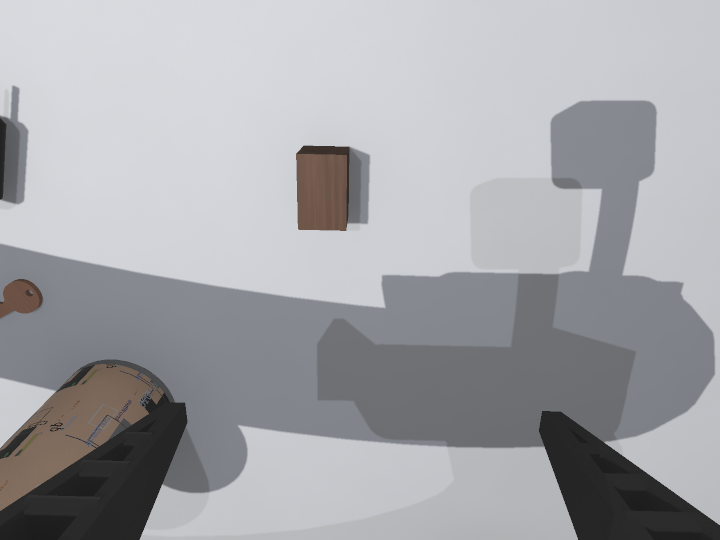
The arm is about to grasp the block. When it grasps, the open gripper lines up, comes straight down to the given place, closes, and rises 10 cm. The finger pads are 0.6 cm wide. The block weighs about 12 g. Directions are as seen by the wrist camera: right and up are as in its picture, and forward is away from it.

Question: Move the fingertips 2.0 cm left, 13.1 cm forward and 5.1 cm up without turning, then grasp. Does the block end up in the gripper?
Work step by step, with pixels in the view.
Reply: Open fingertips: [235, 235] and [405, 239]
Their height above the table: 0.9 cm
Way in: clear.
Between the pads: nothing. They close 0.6 cm to the side of it.
Answer: No.

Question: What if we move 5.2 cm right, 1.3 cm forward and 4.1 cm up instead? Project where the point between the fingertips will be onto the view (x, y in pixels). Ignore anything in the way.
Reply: [560, 244]

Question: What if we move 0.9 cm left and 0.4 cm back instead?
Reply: [324, 422]

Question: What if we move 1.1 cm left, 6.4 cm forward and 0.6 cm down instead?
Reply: [331, 381]

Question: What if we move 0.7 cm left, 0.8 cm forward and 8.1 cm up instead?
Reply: [335, 87]

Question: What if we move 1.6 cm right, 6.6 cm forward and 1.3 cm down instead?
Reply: [406, 400]

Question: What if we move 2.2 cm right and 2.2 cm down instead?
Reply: [454, 507]

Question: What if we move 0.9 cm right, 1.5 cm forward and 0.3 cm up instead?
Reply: [396, 387]

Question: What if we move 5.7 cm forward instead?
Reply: [361, 370]
